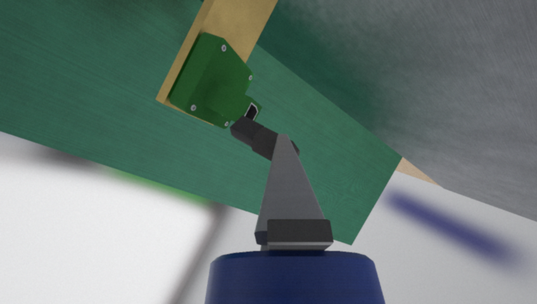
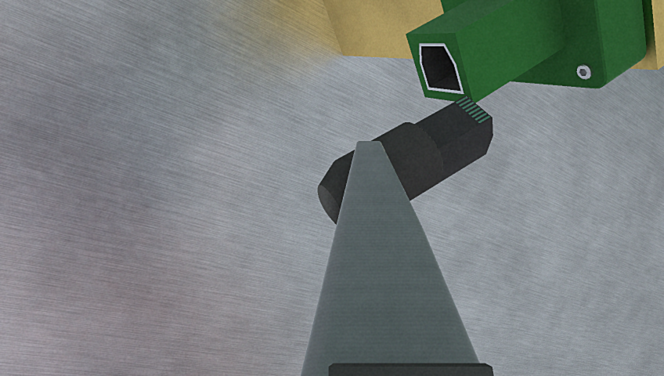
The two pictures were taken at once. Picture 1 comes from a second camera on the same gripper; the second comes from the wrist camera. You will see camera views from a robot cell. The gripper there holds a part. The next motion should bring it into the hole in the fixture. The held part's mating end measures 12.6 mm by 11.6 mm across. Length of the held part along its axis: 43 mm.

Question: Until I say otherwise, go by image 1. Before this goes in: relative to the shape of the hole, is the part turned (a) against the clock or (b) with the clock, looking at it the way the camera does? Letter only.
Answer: b
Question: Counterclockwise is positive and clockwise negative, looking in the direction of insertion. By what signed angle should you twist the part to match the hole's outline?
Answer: +34°
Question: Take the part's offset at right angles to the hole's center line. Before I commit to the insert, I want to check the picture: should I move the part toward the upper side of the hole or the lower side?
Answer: Move it toward the upper side in the picture.
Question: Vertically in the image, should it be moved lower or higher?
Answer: Higher
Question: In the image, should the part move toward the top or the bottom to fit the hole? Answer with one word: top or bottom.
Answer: top
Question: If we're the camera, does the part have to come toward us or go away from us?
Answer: away from us
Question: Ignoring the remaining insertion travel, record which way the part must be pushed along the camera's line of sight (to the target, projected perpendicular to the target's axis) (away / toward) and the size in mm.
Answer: Away, 12.8 mm
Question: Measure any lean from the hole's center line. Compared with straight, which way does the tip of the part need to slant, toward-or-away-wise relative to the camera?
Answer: Away from the camera
